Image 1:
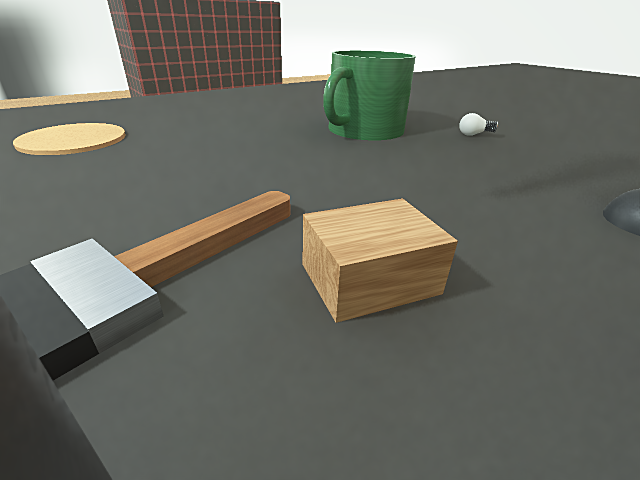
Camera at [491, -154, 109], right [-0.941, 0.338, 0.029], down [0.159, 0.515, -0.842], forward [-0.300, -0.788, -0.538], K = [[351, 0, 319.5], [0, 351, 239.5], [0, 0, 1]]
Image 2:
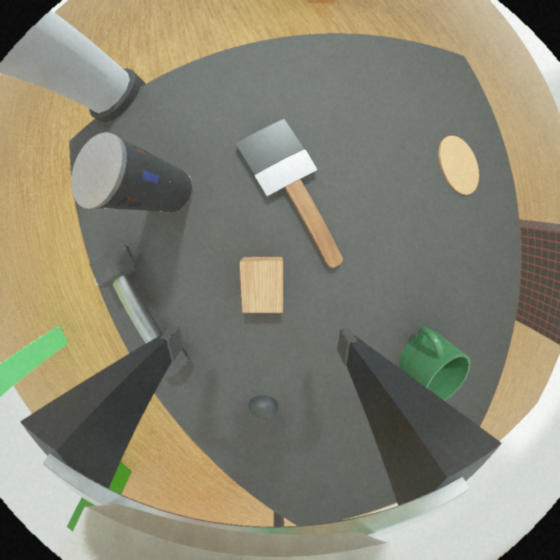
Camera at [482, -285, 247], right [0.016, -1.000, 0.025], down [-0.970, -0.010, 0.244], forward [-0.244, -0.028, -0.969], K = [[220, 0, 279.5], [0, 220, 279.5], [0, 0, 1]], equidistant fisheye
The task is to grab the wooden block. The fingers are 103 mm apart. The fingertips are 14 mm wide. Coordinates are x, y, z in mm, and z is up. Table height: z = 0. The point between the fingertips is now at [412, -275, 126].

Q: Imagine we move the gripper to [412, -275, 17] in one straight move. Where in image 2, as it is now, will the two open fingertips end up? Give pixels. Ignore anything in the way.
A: [218, 290] and [311, 290]

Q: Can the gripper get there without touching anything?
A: Yes

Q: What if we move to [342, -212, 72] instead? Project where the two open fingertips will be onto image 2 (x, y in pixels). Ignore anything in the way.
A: [158, 365] and [251, 373]

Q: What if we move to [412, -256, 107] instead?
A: [168, 323] and [305, 327]

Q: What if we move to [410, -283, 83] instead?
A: [209, 315] and [333, 316]

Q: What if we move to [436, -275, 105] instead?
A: [187, 294] and [333, 295]
